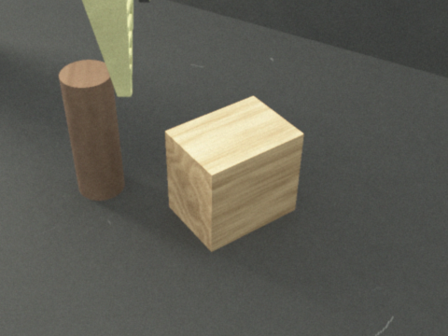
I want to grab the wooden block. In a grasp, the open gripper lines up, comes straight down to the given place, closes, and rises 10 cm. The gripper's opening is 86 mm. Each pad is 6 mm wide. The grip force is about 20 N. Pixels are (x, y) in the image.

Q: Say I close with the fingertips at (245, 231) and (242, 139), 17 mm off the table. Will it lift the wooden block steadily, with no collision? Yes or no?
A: Yes
